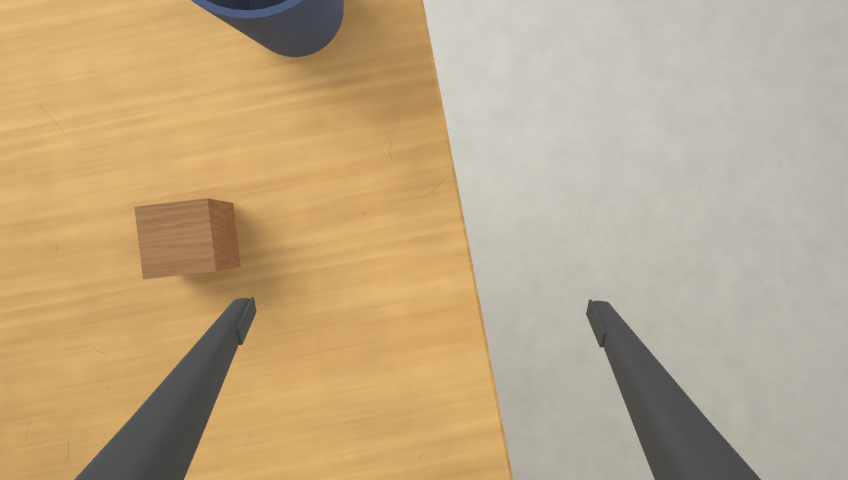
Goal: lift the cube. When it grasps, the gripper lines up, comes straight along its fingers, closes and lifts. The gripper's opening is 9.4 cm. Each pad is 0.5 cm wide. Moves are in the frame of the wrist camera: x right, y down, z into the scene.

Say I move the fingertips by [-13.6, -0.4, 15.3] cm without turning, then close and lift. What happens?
It's held firmly, and lifts cleanly.

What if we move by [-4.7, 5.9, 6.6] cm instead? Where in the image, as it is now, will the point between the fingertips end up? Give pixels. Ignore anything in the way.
[307, 430]

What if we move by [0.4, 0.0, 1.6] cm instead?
[434, 299]

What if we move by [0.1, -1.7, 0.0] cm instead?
[423, 246]
